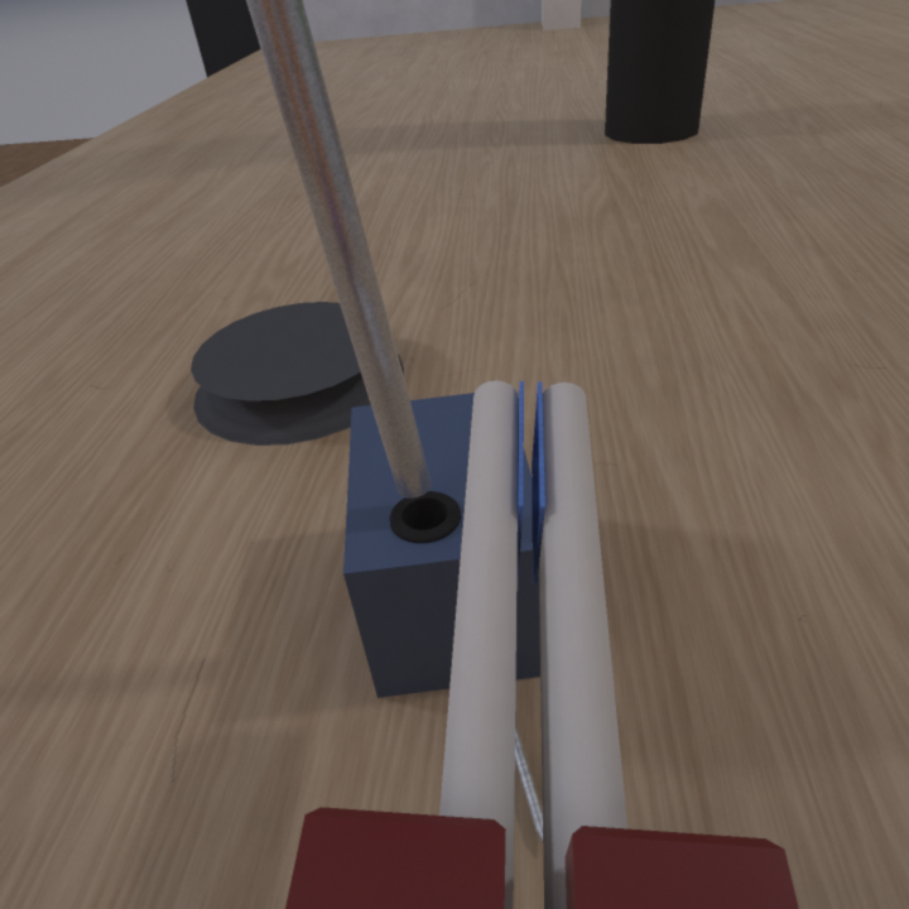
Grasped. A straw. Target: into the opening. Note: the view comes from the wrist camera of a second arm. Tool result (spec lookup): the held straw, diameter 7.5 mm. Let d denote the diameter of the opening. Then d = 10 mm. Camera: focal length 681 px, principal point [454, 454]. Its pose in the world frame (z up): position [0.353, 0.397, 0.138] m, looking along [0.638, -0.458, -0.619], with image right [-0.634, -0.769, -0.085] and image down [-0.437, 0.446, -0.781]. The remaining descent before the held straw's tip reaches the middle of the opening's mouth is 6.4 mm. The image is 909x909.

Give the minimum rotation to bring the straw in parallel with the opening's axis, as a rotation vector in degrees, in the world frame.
[3, -5, 0]
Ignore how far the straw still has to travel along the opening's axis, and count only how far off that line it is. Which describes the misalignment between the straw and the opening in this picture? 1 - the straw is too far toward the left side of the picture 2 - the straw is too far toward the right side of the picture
1
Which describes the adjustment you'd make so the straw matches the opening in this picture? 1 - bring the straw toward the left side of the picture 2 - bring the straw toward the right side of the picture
2
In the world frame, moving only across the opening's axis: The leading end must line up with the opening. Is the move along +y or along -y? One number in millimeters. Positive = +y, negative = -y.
0.0
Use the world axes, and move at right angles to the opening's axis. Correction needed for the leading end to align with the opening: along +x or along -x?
-x
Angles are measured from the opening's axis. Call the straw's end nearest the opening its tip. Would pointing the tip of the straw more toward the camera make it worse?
Yes
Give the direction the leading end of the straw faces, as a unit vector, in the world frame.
[-0.09, -0.06, -0.99]
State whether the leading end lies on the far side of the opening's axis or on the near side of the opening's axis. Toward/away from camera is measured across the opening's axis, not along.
far side
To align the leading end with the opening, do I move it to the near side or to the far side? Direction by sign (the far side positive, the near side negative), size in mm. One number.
-2.0
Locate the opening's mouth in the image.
[424, 513]
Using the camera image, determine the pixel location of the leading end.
[414, 486]
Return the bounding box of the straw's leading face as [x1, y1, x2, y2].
[397, 475, 431, 498]
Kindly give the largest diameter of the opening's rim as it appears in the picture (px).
46
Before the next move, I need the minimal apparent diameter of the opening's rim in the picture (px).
31
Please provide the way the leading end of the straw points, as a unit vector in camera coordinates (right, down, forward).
[0.19, 0.79, 0.58]
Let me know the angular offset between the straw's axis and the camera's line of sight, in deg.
53
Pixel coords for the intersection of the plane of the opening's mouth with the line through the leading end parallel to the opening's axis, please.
[418, 508]
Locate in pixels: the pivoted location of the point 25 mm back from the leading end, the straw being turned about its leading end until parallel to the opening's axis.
[398, 388]
